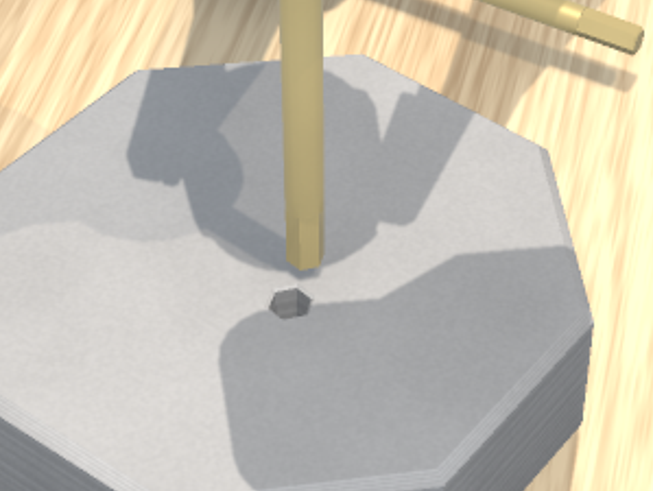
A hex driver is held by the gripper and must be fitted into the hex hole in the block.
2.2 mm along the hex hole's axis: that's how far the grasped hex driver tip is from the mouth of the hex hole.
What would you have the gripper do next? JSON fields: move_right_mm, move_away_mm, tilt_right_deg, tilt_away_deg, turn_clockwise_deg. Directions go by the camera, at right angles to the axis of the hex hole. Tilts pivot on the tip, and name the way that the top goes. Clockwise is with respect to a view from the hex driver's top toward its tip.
{"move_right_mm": -2.1, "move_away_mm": -5.5, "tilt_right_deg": 0, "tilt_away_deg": 0, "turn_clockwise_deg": 1}
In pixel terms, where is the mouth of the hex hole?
(290, 301)
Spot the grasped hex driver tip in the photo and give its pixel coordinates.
(305, 258)
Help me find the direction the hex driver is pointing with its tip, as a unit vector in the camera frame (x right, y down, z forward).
[-0.10, 0.75, 0.66]
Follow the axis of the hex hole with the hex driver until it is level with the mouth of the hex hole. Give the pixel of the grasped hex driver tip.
(305, 269)
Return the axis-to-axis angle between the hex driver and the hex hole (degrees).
0°
